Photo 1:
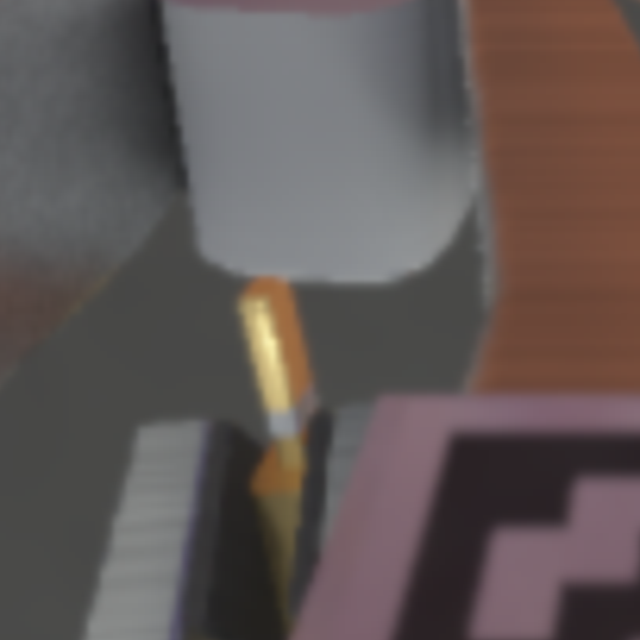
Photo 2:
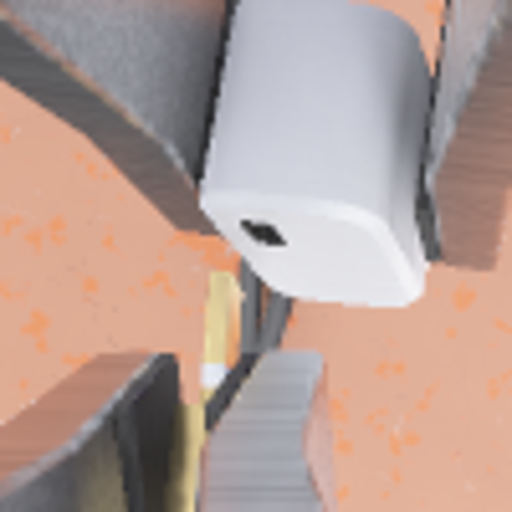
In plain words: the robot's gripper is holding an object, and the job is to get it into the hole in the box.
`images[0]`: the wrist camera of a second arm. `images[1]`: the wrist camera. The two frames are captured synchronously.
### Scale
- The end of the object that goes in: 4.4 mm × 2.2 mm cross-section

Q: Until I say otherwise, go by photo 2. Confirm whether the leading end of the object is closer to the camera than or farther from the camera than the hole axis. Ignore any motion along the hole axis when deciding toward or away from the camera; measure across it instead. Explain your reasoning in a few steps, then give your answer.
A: Photo 2: leading end at (226, 282), hole at (263, 233)
Photo 1: leading end at (263, 285), hole at (291, 233)
Let g be the gap along the axis, d the offset away from photo 2's camera, and s the offset to the right in photo 2
s ≈ -2.5 mm
In photo 2 it looks 5.1 mm out along the axis: 0.94 g + 0.33 d = 5.1
In photo 1 it looks 3.4 mm out along the axis: 0.88 g - 0.48 d + 0.03 s = 3.4
Solving: g = 4.8 mm, d = 1.6 mm
Final answer: farther
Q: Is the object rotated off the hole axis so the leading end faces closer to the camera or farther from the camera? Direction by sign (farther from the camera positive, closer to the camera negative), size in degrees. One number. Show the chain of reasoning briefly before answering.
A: If it were straight, the object would be seen about 73° from end-on
It's seen about 66° from end-on
Its rear end leans 73 - 66 = 7° closer to the camera, so its leading end points farther from the camera
Final answer: 7
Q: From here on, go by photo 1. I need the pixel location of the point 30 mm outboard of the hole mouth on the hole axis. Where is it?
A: (334, 567)
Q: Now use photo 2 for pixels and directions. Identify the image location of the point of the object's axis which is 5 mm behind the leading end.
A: (222, 332)
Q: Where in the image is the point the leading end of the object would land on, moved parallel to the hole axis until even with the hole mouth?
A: (235, 233)
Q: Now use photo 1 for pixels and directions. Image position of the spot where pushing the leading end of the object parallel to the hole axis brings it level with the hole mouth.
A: (255, 226)
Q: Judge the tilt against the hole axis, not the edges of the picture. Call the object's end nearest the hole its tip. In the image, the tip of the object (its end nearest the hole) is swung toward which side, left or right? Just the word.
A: left
